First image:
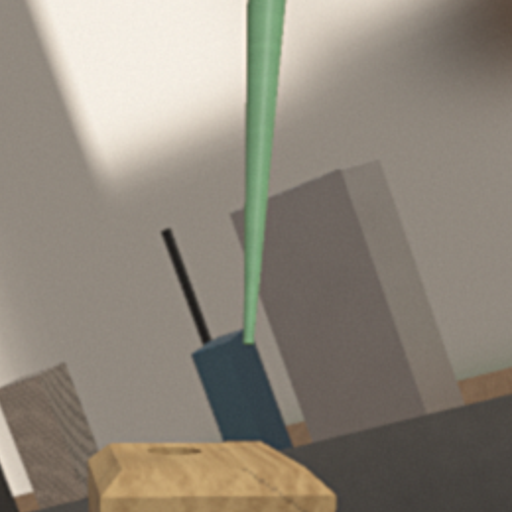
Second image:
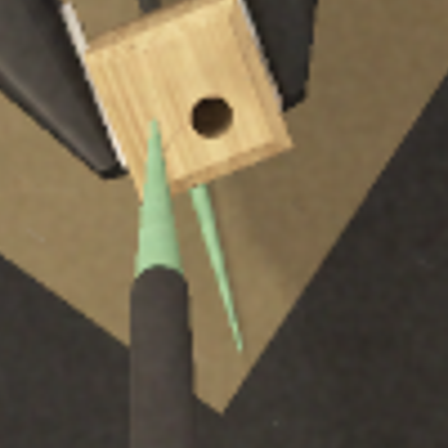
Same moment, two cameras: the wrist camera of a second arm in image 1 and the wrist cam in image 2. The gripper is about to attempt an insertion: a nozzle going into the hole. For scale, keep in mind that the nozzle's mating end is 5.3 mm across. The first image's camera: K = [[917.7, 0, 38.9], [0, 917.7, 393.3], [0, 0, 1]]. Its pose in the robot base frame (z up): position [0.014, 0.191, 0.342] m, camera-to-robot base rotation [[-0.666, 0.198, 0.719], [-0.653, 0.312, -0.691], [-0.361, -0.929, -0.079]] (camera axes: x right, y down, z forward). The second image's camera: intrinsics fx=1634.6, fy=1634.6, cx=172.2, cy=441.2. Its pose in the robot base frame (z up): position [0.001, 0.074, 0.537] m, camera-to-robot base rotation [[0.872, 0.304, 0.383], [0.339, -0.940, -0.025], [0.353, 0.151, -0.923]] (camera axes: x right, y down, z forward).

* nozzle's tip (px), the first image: [248, 343]
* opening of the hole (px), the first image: [174, 450]
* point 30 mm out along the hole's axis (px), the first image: [175, 176]
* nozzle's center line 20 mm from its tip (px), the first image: [257, 163]
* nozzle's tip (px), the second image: [154, 122]
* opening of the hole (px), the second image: [211, 117]
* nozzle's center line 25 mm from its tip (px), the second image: [156, 194]
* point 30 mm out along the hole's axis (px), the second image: [223, 143]
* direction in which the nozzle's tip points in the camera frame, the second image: [-0.02, -0.51, 0.86]
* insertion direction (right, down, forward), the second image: [-0.02, -0.29, 0.96]
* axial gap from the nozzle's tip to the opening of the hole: 12 mm
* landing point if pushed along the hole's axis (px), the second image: [153, 113]
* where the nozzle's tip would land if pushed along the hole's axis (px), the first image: [247, 455]
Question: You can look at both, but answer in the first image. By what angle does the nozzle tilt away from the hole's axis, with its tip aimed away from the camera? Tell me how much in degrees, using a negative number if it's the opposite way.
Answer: -13.1
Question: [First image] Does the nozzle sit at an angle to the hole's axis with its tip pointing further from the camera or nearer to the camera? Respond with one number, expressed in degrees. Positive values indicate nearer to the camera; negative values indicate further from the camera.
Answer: 13.1
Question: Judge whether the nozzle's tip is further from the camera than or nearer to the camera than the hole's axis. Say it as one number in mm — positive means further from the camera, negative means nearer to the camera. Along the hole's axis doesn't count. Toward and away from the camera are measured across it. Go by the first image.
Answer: -2
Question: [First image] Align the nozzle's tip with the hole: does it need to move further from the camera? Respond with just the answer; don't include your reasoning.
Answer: yes
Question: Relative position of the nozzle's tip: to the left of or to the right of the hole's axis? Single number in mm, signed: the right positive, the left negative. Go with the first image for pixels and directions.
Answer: 8
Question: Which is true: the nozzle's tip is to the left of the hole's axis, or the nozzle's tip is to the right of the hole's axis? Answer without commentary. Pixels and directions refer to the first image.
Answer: right
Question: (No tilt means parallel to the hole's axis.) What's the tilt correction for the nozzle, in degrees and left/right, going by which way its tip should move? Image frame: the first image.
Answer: 2.8° right
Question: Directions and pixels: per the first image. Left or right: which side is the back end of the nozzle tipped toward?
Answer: Right
